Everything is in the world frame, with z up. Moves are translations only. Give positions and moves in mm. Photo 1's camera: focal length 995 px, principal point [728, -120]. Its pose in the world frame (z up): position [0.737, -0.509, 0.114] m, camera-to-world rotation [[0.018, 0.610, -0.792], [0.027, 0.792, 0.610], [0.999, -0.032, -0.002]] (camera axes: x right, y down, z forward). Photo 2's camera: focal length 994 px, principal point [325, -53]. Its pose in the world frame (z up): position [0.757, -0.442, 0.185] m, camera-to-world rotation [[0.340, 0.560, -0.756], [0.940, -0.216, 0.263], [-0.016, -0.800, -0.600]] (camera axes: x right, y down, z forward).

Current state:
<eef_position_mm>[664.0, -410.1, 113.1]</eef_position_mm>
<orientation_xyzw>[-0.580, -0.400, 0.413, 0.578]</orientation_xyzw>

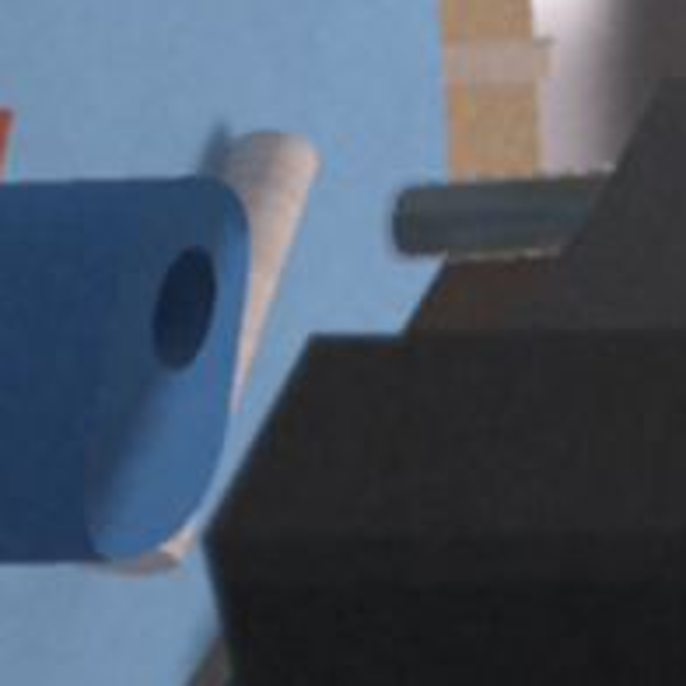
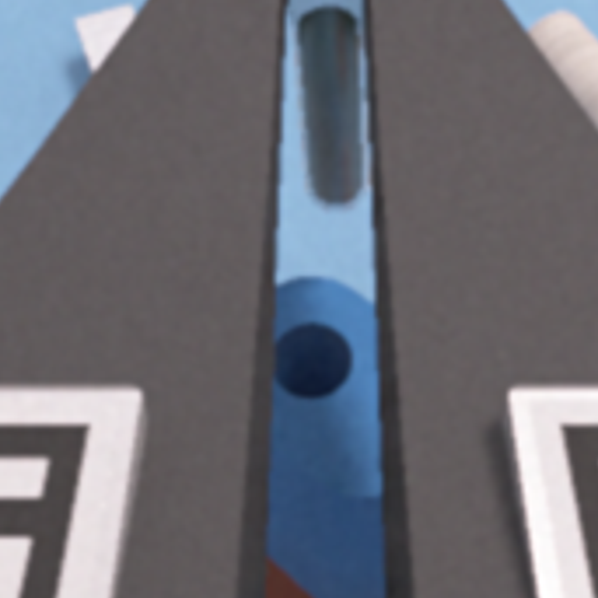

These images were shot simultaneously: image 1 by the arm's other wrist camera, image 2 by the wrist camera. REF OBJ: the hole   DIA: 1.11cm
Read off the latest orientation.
[-0.580, -0.400, 0.413, 0.578]

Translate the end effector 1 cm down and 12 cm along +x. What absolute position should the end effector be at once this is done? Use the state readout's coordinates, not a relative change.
[784.0, -410.1, 103.1]

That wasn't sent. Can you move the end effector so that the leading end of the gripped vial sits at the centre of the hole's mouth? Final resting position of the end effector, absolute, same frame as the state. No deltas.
[678.9, -419.3, 99.2]
